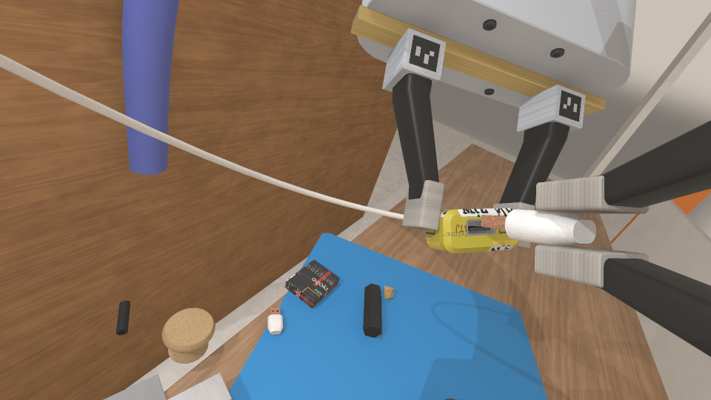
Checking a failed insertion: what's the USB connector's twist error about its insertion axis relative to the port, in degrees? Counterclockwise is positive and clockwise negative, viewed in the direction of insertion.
-5°
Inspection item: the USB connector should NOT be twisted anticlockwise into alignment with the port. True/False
False
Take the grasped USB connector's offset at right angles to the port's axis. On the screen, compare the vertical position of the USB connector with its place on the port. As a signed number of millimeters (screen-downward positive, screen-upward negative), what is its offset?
-2.4 mm
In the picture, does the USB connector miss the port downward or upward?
It misses upward in the picture.
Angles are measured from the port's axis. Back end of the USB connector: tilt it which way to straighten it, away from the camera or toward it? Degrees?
Toward the camera, 9°
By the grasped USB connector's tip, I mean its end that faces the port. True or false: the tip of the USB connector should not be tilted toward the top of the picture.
True
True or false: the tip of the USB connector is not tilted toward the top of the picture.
False
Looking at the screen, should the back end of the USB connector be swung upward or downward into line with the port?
upward
